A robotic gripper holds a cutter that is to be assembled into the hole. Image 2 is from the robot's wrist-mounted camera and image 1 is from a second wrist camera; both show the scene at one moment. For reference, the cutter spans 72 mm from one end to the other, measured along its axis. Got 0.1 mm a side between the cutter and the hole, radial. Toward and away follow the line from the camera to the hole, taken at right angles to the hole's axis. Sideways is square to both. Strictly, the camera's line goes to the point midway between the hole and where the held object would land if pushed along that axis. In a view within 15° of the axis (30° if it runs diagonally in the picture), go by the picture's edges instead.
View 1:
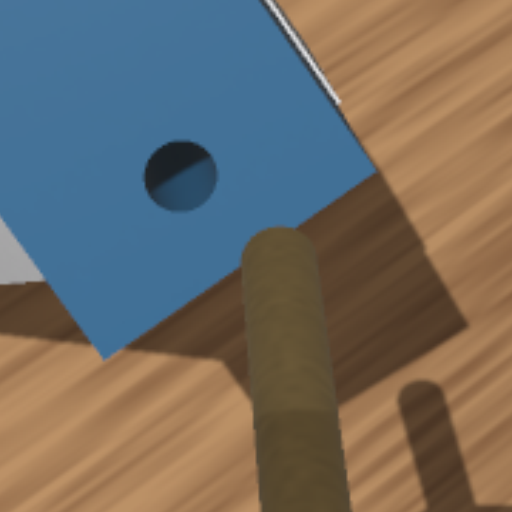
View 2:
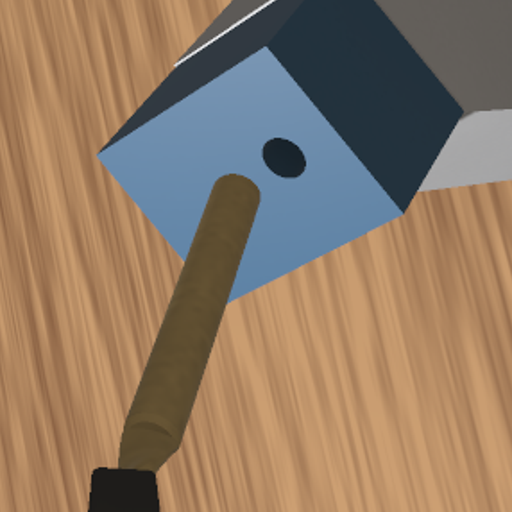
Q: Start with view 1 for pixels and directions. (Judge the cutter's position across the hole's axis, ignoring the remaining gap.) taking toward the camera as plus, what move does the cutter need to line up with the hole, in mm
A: +3 mm
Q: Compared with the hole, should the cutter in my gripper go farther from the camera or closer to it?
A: It should go closer to the camera.
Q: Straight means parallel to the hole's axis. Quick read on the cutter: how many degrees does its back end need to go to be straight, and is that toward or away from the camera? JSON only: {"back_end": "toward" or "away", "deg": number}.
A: {"back_end": "toward", "deg": 10}
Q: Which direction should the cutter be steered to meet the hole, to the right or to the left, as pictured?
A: It should be steered to the left.
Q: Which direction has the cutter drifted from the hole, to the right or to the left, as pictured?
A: It has drifted to the right.
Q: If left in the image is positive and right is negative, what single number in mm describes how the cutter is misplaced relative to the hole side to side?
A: -4 mm
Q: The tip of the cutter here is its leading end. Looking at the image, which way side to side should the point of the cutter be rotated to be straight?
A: Left
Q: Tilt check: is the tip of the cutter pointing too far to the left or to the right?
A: right
